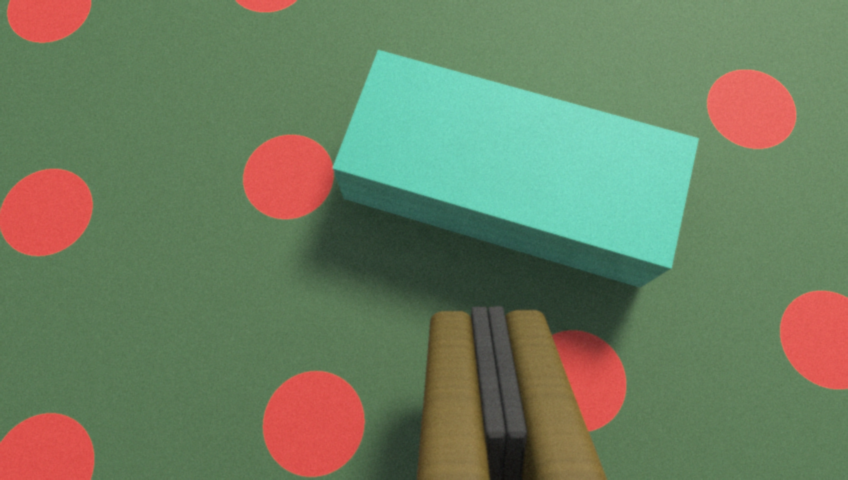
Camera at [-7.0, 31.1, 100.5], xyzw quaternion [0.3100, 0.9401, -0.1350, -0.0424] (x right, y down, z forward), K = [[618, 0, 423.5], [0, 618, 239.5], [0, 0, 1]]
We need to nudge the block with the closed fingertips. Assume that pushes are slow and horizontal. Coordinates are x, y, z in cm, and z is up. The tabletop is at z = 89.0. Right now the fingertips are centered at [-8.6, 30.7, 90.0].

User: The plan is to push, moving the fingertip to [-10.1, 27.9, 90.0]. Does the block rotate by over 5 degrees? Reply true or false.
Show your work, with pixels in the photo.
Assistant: The push goes from [485, 344] to [455, 166].
In the photo, it goes mostly up.
The center of mass is at [511, 170]. Projected to the push's height, it's at [512, 164].
The push's line passes left of the center of mass.
Pushing up, left of the center of mass, turns it clockwise.
Answer: true
